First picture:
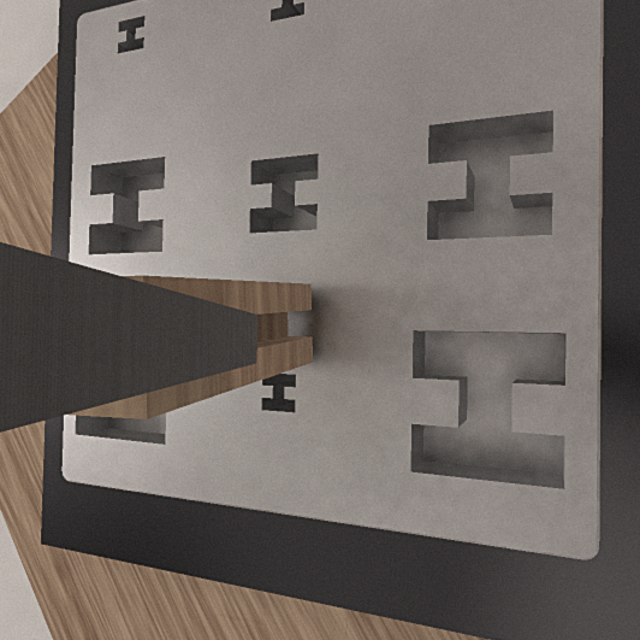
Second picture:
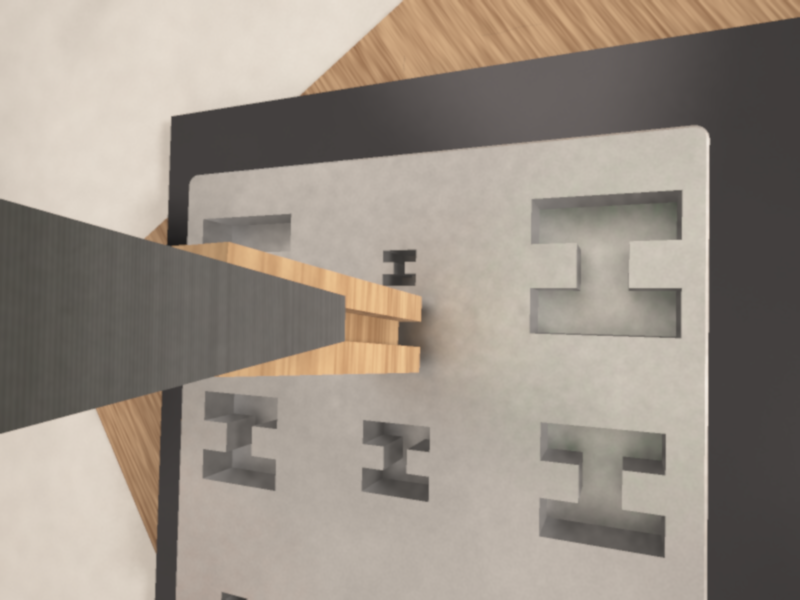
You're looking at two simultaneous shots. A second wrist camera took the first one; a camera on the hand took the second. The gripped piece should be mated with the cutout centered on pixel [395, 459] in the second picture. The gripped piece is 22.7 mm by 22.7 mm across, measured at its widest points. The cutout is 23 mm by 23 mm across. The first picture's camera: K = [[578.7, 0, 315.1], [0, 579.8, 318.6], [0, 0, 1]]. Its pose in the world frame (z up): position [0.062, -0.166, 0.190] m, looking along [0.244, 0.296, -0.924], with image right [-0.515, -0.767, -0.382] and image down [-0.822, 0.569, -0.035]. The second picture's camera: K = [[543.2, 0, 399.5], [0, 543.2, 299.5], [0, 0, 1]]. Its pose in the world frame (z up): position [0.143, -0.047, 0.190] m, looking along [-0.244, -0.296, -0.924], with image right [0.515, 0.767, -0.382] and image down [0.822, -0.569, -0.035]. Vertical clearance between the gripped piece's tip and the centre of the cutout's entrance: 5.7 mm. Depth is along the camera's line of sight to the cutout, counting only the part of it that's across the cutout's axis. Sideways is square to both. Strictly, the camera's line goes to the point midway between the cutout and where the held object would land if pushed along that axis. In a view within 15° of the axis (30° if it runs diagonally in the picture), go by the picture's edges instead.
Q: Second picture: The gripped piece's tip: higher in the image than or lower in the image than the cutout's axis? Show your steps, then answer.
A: Tip at [386, 333], cutout at [395, 459]
Gap along the axis ≈ 5.7 mm
Pushed straight in, it lands at [393, 333]
Its miss has a component of 120.6 px up in the image
Scale that way ≈ 3.2 px/mm
Offset = 120.6 / 3.2 = 37.7 mm
Final answer: Higher

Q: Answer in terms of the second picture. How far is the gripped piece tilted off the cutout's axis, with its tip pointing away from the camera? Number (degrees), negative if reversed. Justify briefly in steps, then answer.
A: Tip at [386, 333]
20 mm back along its center line: [353, 329]
If it were straight, that would be at [357, 335]
The difference has a component of 2.3 px away from the camera
At about 3.28 px/mm, that's 2.3 / 3.28 = 0.7 mm
Its tail end leans asin(0.7 / 20) = 2° that way, so its tip points toward the camera
Final answer: -2

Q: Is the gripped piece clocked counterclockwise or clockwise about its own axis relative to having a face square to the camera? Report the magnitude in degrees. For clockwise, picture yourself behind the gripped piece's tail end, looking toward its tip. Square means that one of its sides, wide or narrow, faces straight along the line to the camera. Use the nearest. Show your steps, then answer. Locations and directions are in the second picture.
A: Across its tip, its midline runs from [385, 370] to [388, 297]
Square to the camera, that would run from [382, 370] to [391, 297]
So it's rolled about 5° counterclockwise
Final answer: 5° counterclockwise

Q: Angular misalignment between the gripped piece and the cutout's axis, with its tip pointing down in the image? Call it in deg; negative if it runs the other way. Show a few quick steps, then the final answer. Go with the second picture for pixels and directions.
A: Tip at [386, 333]
20 mm back along its center line: [353, 329]
If it were straight, that would be at [357, 335]
The difference has a component of 6.7 px up in the image
At about 3.6 px/mm, that's 6.7 / 3.6 = 1.9 mm
Its tail end leans asin(1.9 / 20) = 5° that way, so its tip points down in the image
Final answer: 5
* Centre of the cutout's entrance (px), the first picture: [283, 194]
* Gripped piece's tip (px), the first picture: [275, 323]
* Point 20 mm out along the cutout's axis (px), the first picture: [251, 177]
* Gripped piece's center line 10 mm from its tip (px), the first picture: [261, 325]
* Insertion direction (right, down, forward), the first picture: [0.38, 0.03, 0.92]
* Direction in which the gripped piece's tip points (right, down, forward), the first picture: [0.32, -0.04, 0.95]
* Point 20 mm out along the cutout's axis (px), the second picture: [367, 476]
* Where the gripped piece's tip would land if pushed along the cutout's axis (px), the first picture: [284, 323]

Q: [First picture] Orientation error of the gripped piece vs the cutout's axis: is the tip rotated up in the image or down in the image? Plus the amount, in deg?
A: 3° up
